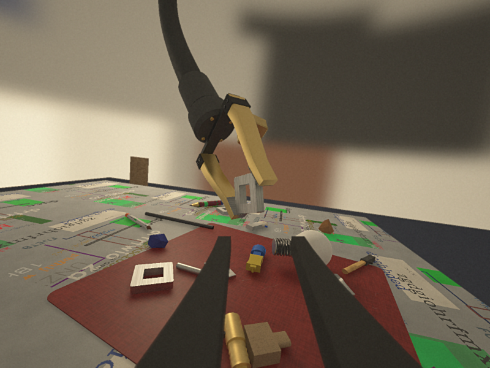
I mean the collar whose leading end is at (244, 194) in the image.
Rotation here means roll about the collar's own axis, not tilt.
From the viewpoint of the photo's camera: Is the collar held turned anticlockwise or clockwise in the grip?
Clockwise
